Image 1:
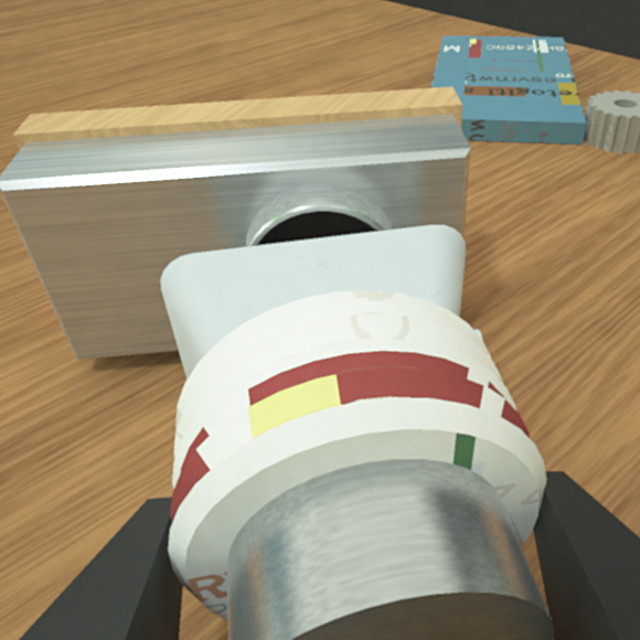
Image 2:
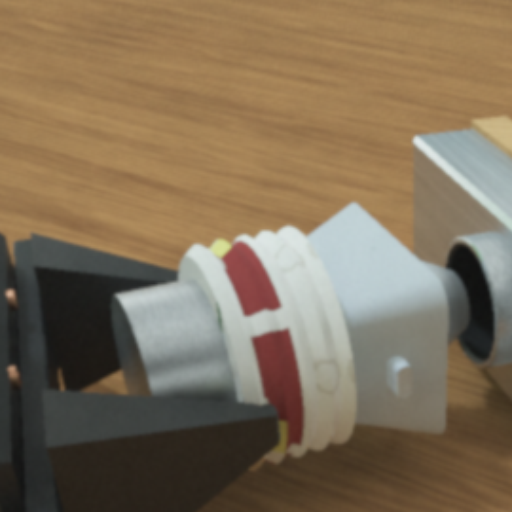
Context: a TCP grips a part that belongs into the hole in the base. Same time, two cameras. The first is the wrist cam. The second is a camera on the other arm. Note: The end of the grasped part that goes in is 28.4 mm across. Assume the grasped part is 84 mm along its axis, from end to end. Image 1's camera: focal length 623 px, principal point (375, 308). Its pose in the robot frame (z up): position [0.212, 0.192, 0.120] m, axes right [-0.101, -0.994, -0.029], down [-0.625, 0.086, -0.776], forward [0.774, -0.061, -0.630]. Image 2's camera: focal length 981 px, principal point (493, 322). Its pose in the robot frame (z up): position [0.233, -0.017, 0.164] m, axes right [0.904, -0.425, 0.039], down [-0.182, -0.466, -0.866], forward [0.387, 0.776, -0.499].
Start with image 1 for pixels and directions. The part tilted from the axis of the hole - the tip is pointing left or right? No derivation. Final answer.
left
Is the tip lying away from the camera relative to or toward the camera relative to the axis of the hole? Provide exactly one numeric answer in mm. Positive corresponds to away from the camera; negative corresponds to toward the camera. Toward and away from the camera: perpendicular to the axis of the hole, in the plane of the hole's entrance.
-0.4
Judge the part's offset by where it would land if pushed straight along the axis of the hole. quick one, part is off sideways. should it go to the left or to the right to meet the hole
to the right
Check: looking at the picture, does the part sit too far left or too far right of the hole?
Too far left
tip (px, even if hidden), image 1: (313, 282)
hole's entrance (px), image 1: (322, 274)
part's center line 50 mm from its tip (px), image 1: (350, 457)
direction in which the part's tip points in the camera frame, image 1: [-0.20, -0.62, 0.76]
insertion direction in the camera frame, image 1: [-0.10, -0.62, 0.77]
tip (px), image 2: (454, 300)
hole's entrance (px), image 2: (468, 303)
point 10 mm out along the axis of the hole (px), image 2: (434, 310)
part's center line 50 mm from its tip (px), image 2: (277, 344)
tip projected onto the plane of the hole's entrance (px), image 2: (465, 298)
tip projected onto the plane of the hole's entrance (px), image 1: (313, 273)
